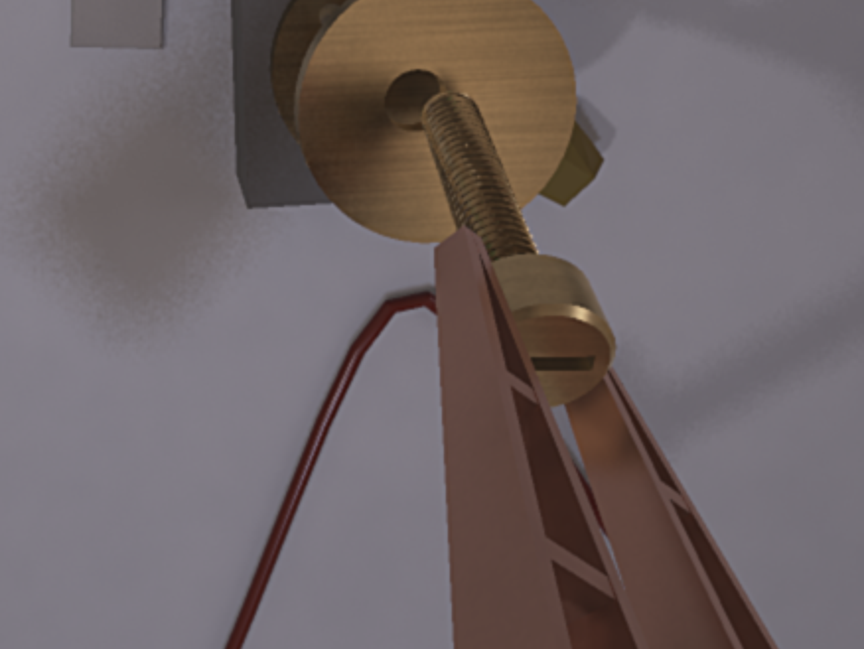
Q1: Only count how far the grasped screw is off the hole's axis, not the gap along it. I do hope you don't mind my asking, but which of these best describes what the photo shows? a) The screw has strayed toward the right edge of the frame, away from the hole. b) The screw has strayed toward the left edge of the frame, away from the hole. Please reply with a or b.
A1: a
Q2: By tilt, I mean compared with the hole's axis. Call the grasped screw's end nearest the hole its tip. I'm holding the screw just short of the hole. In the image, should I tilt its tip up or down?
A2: Down
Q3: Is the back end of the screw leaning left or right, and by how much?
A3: Left, 3.9°
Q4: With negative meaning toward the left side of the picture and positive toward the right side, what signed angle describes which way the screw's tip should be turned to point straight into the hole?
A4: -3.9°
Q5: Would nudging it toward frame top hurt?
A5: No
